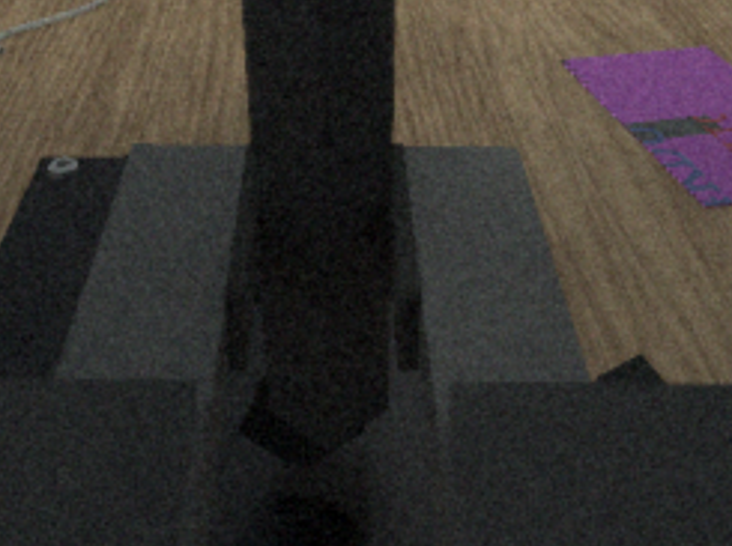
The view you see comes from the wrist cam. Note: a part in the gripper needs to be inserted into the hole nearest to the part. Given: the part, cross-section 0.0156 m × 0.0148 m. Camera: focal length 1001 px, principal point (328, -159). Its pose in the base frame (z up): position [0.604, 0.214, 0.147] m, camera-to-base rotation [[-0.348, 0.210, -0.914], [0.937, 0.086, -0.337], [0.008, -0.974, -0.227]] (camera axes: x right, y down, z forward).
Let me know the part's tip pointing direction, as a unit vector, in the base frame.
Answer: [-0.23, -0.06, -0.97]
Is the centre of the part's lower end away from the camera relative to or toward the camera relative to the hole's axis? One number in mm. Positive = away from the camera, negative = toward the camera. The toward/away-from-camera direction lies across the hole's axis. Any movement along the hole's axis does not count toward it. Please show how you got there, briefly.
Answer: Tip at (328, 392), hole at (301, 415)
Gap along the axis ≈ 6.2 mm
Pushed straight in, it lands at (328, 432)
Its miss has a component of 16.8 px toward the camera
Scale that way ≈ 5.89 px/mm
Offset = 16.8 / 5.89 = 2.9 mm
Answer: -2.9
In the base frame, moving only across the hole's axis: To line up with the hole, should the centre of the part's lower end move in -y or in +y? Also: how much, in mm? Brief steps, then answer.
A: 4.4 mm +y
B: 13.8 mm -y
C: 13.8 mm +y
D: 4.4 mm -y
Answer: Move right ≈ -3.6 mm, along [-0.36, 0.93, 0.00]
Move away from the camera ≈ 2.9 mm, along [-0.93, -0.36, 0.00]
y: -3.6 × 0.93 + 2.9 × -0.36 = -4.4 mm
Answer: D
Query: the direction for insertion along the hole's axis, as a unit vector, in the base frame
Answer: [0.00, 0.00, -1.00]
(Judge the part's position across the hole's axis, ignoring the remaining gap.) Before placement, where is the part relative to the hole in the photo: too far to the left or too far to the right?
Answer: It's too far to the right.
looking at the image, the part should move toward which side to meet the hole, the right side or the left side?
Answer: the left side
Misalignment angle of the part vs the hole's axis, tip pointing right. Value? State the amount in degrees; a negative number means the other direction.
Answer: 1
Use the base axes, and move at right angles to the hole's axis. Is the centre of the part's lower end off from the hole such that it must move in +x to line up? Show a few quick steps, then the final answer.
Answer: Move right ≈ -3.6 mm, along [-0.36, 0.93, 0.00]
Move away from the camera ≈ 2.9 mm, along [-0.93, -0.36, 0.00]
x: -3.6 × -0.36 + 2.9 × -0.93 = -1.4 mm
Answer: no
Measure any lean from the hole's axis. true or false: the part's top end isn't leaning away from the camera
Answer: true
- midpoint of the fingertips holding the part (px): (324, 174)
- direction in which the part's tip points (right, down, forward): [0.02, 0.89, 0.45]
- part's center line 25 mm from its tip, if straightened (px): (330, 224)
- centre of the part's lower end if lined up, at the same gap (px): (301, 376)
